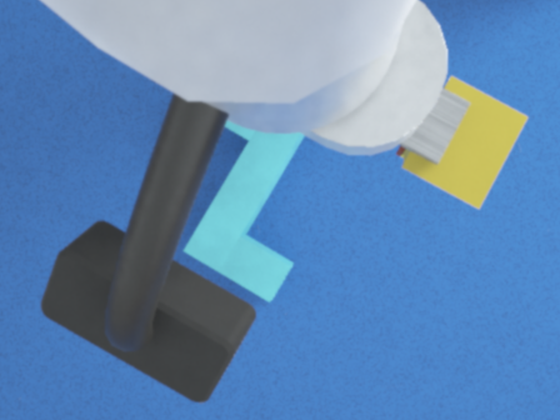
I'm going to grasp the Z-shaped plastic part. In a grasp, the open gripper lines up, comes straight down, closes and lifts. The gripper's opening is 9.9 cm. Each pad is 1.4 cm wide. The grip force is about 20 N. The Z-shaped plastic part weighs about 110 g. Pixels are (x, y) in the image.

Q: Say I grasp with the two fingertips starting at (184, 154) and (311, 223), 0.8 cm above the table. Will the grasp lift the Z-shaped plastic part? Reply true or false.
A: true
